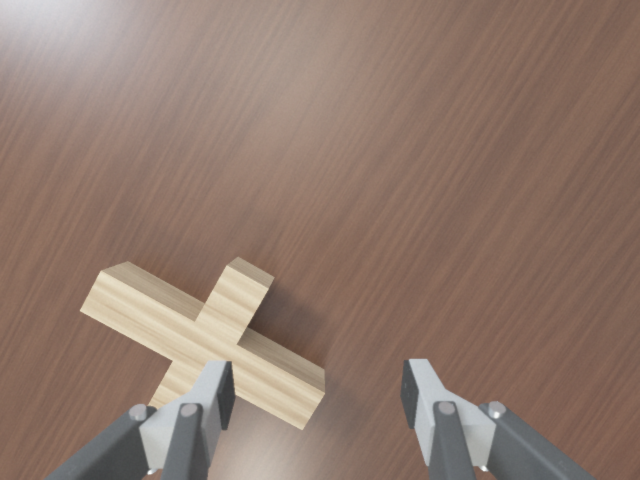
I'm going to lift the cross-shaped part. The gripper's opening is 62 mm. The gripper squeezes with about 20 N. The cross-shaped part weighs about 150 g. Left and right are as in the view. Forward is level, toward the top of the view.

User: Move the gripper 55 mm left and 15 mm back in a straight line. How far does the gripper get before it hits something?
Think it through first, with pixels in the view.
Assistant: Path of the gripper's tip: (318, 378) to (171, 417)
Height above the table: 131 mm to 131 mm
Nothing is in the way.
Answer: All the way
